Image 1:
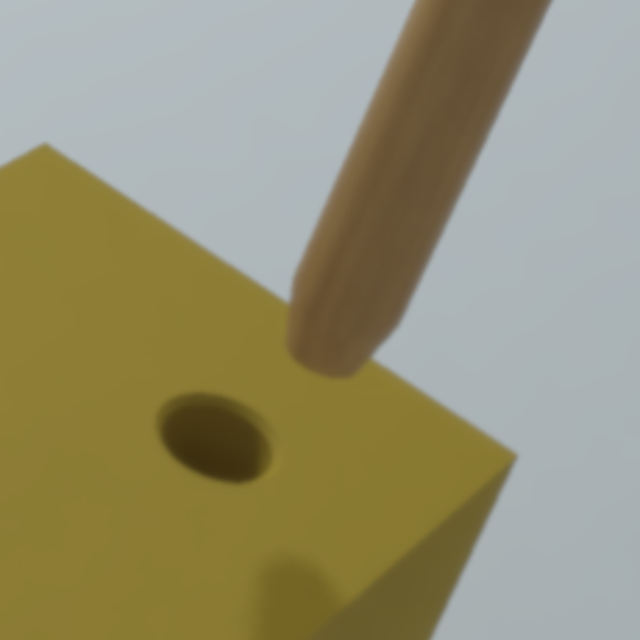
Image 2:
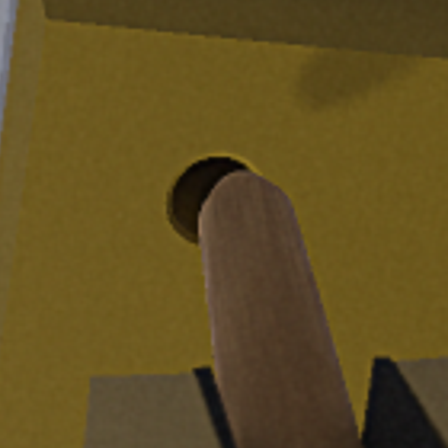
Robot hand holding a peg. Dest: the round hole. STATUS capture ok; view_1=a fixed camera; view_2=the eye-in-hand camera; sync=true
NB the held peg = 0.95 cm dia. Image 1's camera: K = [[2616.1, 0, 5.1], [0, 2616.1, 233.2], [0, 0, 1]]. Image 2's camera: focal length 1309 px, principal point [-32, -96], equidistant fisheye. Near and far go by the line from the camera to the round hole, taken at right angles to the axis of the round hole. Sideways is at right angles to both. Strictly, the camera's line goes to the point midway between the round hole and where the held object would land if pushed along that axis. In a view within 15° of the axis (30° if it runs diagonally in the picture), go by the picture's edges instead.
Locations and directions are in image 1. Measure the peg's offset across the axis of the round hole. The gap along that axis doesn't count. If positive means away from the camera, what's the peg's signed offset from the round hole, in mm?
-1.3 mm
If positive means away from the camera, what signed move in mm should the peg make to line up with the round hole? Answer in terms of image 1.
+1.3 mm
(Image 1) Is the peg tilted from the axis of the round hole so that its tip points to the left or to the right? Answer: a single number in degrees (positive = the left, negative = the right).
2
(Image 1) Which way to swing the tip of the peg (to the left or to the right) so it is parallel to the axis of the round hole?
right
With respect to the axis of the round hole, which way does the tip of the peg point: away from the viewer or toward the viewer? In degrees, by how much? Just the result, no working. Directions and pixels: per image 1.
toward, 6°
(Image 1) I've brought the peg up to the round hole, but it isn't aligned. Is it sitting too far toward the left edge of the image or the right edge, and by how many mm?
The right edge, 5.4 mm
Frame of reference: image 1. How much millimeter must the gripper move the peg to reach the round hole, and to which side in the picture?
5.4 mm to the left
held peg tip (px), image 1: [321, 355]
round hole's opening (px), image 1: [219, 437]
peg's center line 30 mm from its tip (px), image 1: [462, 45]
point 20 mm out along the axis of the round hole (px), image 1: [288, 257]
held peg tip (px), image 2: [242, 200]
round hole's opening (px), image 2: [216, 200]
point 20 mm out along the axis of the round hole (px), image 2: [252, 281]
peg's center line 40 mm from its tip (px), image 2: [285, 410]
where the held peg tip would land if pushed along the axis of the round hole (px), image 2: [219, 153]
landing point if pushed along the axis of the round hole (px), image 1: [275, 469]
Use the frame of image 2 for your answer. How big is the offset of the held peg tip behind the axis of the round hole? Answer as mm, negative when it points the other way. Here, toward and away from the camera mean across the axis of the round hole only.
-5.1
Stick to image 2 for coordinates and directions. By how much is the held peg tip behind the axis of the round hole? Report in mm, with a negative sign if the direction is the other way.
-5.1
